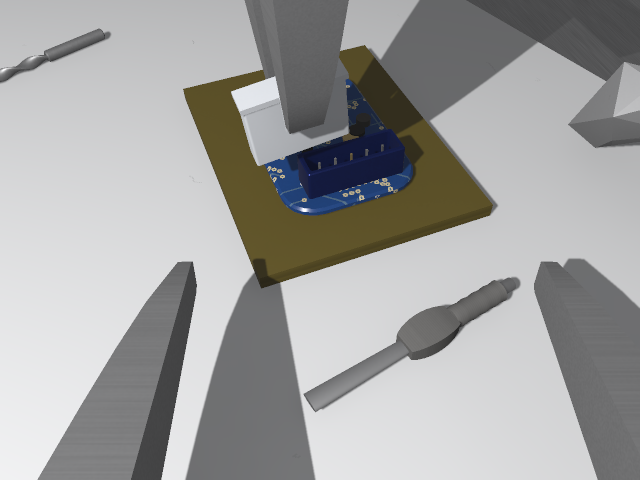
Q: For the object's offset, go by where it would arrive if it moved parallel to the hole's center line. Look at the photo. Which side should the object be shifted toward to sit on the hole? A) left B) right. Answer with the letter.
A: B

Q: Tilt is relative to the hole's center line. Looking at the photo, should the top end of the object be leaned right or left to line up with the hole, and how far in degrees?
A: Right, 4°

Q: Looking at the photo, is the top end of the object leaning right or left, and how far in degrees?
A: Left, 4°

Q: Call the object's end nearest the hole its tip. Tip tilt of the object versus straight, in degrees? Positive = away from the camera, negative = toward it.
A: +9°

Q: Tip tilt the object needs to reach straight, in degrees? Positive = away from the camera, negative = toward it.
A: -9°

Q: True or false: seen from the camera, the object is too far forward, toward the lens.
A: True

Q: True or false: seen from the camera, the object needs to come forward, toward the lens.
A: False

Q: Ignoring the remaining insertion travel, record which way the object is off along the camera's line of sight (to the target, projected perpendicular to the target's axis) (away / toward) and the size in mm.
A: Toward, 3 mm
